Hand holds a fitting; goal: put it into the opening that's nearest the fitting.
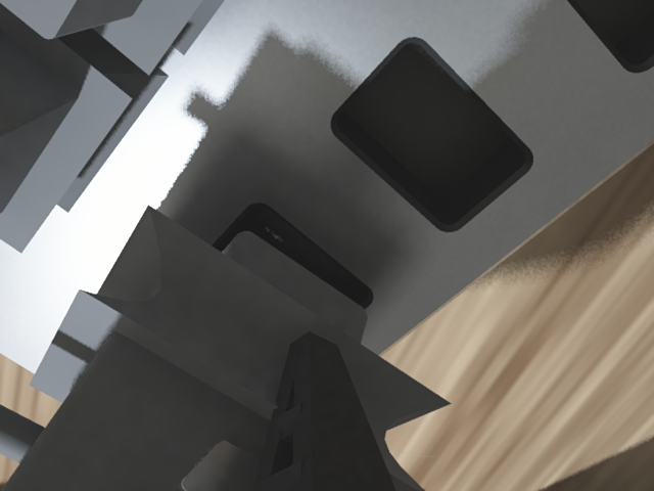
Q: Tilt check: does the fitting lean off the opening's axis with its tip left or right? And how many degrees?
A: Right, 8 degrees
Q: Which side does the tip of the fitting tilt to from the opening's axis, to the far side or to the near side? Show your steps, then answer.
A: Tip at (286, 291)
30 mm back along its center line: (215, 449)
If it were straight, that would be at (253, 421)
The difference has a component of 45.8 px to the far side
At about 5.16 px/mm, that's 45.8 / 5.16 = 8.9 mm
Its tail end leans asin(8.9 / 30) = 17° that way, so its tip points to the near side
Final answer: Near side
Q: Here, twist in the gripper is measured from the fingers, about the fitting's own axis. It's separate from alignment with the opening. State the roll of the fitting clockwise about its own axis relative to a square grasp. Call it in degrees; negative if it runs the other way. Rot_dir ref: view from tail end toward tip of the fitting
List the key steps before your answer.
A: Across its tip, its midline runs from (226, 251) to (342, 328)
Square in the fingers, that would run from (228, 249) to (339, 330)
So it's rolled about 5° counterclockwise
Final answer: -5
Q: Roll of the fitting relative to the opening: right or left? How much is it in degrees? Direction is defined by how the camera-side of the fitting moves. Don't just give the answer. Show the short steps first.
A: Across its tip, its midline runs from (226, 251) to (342, 328)
Matched to the opening, that would run from (229, 248) to (338, 330)
So it's rolled about 5° left
Final answer: Left, 5 degrees
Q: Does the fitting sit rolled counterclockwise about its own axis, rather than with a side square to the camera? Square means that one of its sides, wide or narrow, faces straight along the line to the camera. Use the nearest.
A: No
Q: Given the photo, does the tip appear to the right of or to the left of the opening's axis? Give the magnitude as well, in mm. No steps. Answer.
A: Right, 0.4 mm
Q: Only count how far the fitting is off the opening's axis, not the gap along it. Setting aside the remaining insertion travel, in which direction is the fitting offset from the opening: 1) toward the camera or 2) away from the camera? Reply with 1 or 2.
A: 1
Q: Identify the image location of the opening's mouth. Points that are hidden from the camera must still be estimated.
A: (286, 281)
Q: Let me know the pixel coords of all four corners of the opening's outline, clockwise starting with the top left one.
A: (258, 203), (372, 296), (310, 349), (198, 266)
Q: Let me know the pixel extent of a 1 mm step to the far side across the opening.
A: 4.4
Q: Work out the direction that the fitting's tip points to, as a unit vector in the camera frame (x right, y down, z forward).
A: [0.26, -0.66, 0.70]
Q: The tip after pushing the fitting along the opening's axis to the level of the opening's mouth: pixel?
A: (291, 272)
